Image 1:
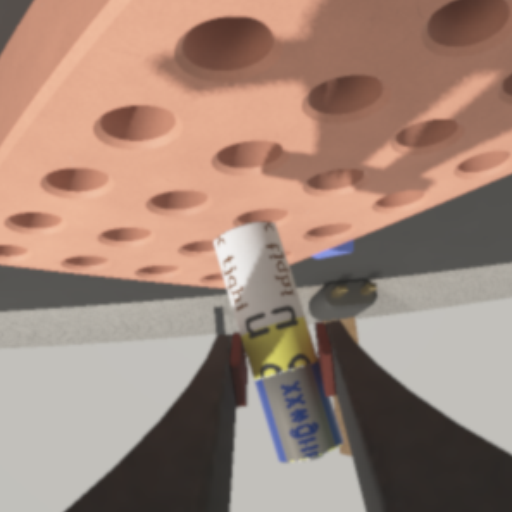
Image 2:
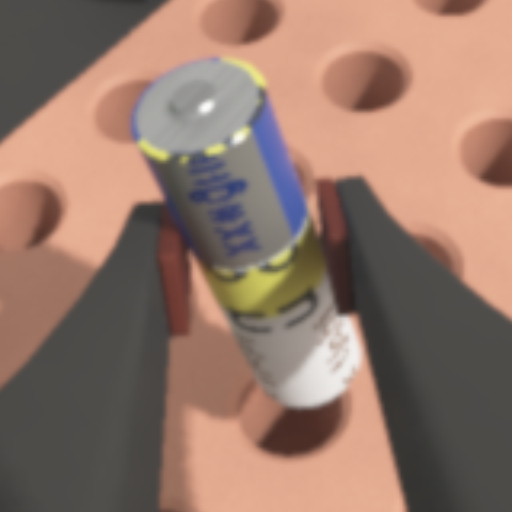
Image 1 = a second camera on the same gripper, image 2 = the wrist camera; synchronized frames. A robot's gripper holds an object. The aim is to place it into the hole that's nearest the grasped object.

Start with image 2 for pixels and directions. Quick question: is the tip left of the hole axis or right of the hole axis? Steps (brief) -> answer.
Tip at [307, 362], hole at [289, 405]
Gap along the axis ≈ 19.0 mm
Pushed straight in, it lands at [312, 420]
Its miss has a component of 21.5 px right
Scale that way ≈ 6.75 px/mm
Offset = 21.5 / 6.75 = 3.2 mm
Answer: Right
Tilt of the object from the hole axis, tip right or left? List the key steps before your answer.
Tip at [307, 362]
50 mm back along its center line: [196, 104]
If it were straight, that would be at [286, 118]
The difference has a component of 88.8 px left
At about 10.16 px/mm, that's 88.8 / 10.16 = 8.7 mm
Its rear end leans asin(8.7 / 50) = 10° that way, so its tip points right
Answer: Right
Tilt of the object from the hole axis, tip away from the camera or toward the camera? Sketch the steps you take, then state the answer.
Tip at [307, 362]
50 mm back along its center line: [196, 104]
If it were straight, that would be at [286, 118]
The difference has a component of 30.0 px away from the camera
At about 7.58 px/mm, that's 30.0 / 7.58 = 4.0 mm
Its rear end leans asin(4.0 / 50) = 5° that way, so its tip points toward the camera
Answer: Toward
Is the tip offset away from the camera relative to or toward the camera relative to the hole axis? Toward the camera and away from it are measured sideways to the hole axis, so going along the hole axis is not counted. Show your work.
Image 2: tip at [307, 362], hole at [289, 405]
Image 1: tip at [244, 232], hole at [250, 159]
Let g be the gap along the axis, d the offset away from image 2's camera, and s the offset to the right in image 2
s ≈ 3.2 mm
In image 2 it looks 5.5 mm out along the axis: 0.44 g + 0.9 d - 0.02 s = 5.5
In image 1 it looks 15.8 mm out along the axis: 0.9 g + 0.44 d = 15.8
Solving: g = 19.1 mm, d = -3.2 mm
Answer: Toward
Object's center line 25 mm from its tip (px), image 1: [277, 341]
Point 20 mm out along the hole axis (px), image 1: [260, 239]
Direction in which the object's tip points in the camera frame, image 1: [-0.29, -0.92, 0.26]
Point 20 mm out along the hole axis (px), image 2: [281, 341]
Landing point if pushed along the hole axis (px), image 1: [236, 155]
